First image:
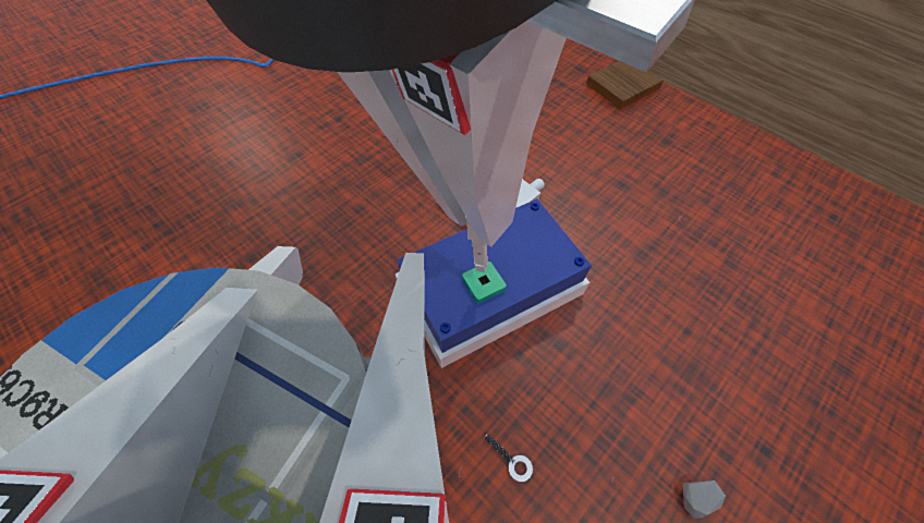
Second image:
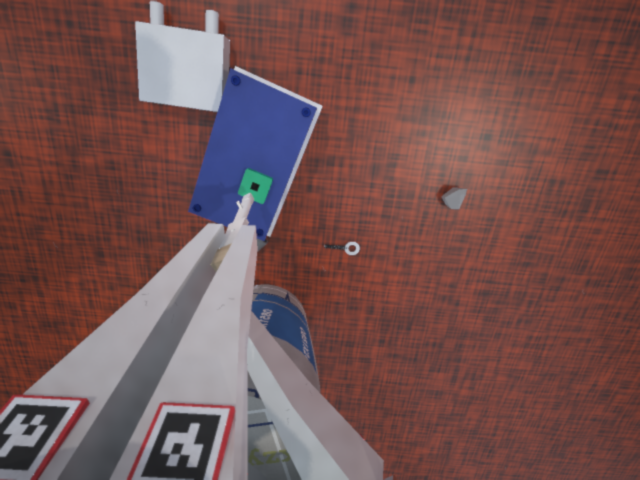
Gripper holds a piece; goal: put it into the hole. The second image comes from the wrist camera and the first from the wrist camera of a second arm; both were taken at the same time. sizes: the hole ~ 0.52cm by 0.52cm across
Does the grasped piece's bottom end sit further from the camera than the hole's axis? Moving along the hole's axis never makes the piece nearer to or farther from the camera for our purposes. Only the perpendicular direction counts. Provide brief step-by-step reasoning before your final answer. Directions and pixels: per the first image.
The first image: leading end at (481, 268), hole at (484, 280)
The second image: leading end at (249, 196), hole at (254, 186)
Let g be the gap along the axis, d the offset away from the first image's camera, and s the offset to the right in the first image
s ≈ -2.3 mm
In the first image it looks 5.9 mm out along the axis: 0.49 g + 0.87 d + 0.01 s = 5.9
In the second image it looks 1.6 mm across the axis (right is positive): -0.97 d + 0.24 s = 1.6
Solving: g = 16.0 mm, d = -2.2 mm
Final answer: No

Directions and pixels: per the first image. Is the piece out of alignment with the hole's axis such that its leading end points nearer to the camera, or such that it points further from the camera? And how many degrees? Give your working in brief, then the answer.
If it were straight, the piece would be seen about 31° from end-on
It's seen about 22° from end-on
Its rear end leans 31 - 22 = 9° nearer to the camera, so its leading end points further from the camera
Final answer: Further, 9°

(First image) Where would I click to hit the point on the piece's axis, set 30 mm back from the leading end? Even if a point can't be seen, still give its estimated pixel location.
(479, 245)

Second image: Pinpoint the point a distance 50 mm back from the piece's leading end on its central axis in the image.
(234, 234)

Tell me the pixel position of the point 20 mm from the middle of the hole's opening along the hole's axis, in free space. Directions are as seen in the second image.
(248, 193)

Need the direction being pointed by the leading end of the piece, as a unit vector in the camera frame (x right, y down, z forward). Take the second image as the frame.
[-0.02, -0.49, 0.87]

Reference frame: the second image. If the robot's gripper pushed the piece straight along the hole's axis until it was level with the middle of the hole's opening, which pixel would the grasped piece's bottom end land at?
(254, 191)

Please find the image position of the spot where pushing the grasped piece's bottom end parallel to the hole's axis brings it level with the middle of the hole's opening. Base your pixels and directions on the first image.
(479, 282)
